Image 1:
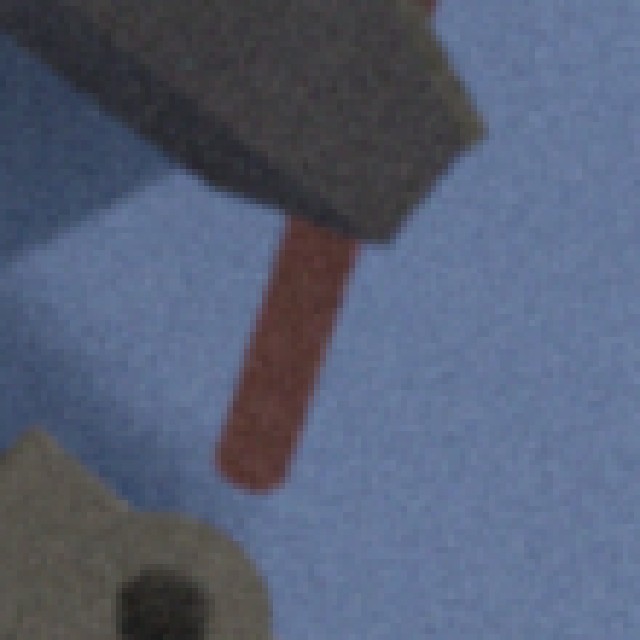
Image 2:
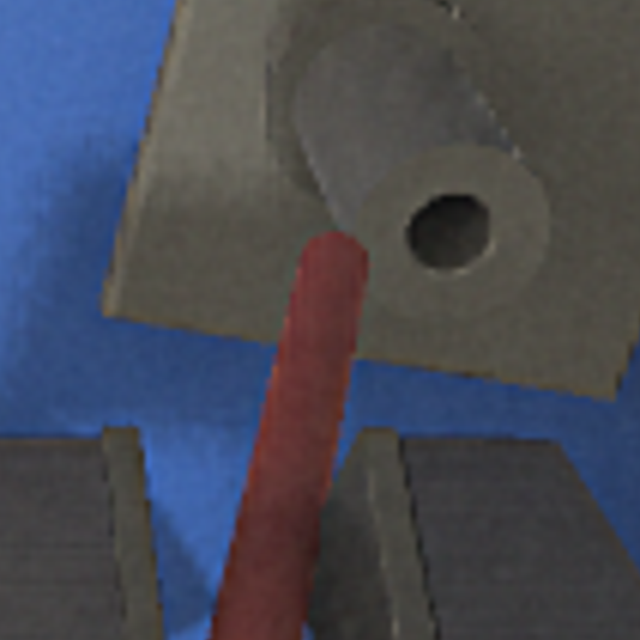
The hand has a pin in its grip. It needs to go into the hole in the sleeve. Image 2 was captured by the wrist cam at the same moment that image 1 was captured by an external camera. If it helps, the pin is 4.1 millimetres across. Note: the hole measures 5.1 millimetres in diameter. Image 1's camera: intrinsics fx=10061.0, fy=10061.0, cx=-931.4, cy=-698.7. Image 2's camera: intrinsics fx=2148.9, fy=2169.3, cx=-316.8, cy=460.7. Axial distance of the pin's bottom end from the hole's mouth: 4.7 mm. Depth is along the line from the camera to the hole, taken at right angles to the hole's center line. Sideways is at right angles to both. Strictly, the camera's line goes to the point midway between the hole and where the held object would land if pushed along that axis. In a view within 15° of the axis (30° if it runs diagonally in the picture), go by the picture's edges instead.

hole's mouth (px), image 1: (160, 611)
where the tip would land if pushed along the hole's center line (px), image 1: (244, 505)

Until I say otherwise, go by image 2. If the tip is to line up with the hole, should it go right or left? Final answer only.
right

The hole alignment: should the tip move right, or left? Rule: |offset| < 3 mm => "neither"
right
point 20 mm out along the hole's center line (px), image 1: (187, 429)
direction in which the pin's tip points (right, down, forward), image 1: [-0.12, 0.72, 0.68]
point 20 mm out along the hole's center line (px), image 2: (533, 383)
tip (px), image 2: (334, 263)
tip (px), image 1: (251, 463)
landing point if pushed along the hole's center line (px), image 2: (321, 232)
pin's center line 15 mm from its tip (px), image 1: (310, 275)

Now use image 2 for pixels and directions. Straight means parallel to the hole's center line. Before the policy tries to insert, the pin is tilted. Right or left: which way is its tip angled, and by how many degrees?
Right, 13 degrees

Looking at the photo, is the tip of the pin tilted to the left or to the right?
To the right.
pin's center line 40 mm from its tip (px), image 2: (258, 626)
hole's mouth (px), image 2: (451, 234)
